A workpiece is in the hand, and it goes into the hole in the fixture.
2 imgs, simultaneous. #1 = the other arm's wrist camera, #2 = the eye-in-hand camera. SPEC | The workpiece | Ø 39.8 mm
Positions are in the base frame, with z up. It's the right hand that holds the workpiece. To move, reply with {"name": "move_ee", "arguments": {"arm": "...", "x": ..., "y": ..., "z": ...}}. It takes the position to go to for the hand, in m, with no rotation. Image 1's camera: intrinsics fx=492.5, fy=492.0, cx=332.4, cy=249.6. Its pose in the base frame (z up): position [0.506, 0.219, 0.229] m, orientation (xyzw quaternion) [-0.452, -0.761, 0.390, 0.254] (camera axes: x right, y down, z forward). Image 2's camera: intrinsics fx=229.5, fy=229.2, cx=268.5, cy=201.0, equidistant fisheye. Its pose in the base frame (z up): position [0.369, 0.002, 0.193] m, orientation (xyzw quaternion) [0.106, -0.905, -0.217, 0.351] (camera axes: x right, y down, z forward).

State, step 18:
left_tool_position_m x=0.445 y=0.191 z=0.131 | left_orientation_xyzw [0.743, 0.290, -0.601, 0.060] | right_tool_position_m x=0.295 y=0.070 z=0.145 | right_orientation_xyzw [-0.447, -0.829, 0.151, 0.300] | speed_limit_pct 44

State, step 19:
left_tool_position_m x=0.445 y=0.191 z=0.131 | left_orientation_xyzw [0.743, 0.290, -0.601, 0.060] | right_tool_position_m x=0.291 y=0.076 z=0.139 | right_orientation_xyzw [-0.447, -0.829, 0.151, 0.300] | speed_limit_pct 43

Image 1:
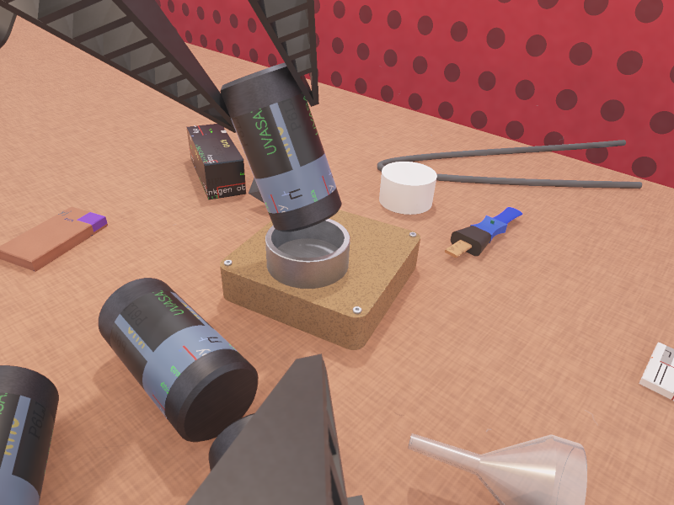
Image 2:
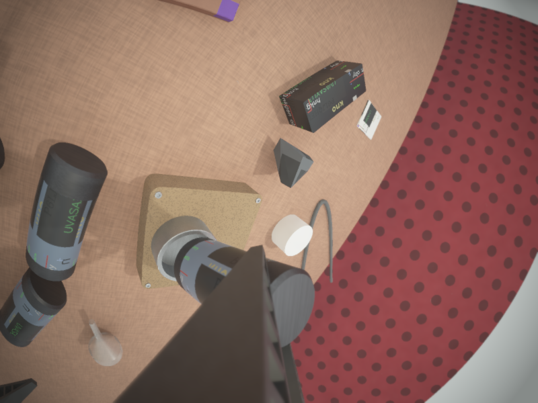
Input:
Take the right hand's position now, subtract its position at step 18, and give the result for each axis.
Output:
x=-0.004 y=0.006 z=-0.006

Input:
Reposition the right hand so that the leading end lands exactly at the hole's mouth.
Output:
{"name": "move_ee", "arguments": {"arm": "right", "x": 0.294, "y": 0.077, "z": 0.129}}

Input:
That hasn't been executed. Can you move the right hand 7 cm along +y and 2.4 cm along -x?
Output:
{"name": "move_ee", "arguments": {"arm": "right", "x": 0.267, "y": 0.146, "z": 0.139}}
